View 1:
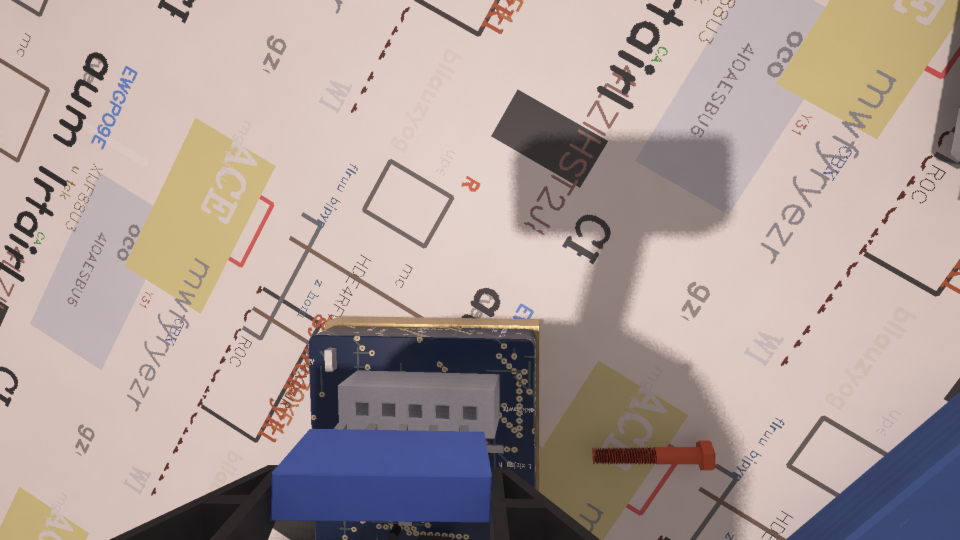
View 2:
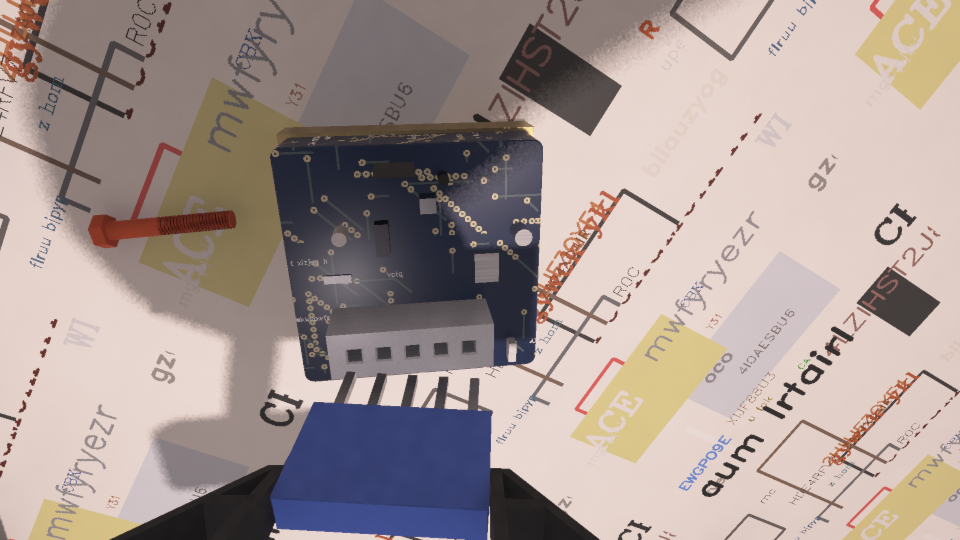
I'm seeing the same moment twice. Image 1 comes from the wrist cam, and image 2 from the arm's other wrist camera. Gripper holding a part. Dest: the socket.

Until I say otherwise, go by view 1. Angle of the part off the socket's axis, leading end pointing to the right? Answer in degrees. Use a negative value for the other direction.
-10.1

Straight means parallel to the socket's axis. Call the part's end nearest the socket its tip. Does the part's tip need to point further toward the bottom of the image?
No

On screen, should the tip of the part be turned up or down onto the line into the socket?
up

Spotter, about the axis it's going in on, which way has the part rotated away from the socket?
Clockwise

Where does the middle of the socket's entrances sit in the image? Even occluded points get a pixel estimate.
(414, 411)

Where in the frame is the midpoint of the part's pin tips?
(403, 428)

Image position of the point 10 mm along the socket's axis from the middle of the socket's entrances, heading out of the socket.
(405, 424)

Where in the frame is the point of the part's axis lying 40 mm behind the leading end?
(383, 493)

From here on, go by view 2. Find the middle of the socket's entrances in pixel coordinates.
(412, 351)

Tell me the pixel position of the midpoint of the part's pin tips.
(413, 378)

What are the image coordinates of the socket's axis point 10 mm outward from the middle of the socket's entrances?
(413, 371)

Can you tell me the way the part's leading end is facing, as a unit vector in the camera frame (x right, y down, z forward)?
[0.04, -0.46, 0.89]

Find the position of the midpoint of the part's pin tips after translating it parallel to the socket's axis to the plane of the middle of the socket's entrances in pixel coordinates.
(412, 352)

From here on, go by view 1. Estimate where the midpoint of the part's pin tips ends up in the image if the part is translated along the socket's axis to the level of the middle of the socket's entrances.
(415, 411)

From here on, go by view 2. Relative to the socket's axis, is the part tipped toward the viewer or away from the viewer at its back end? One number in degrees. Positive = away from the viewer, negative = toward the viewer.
4.4

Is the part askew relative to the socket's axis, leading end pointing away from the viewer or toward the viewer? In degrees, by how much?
toward, 4.4 deg
